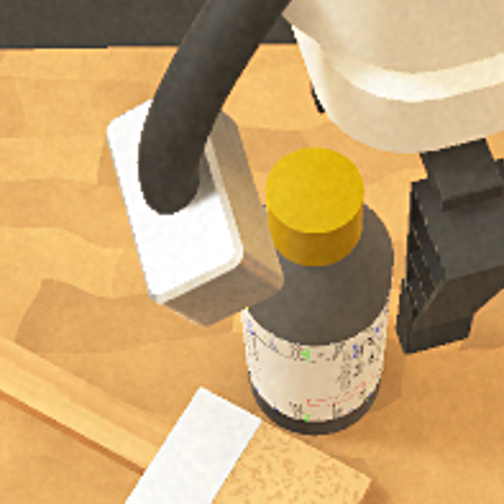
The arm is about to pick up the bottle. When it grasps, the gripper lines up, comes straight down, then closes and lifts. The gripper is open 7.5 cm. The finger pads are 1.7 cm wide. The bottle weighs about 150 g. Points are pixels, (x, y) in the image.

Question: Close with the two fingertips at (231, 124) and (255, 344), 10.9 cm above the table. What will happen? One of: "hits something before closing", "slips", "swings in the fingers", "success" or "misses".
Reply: slips
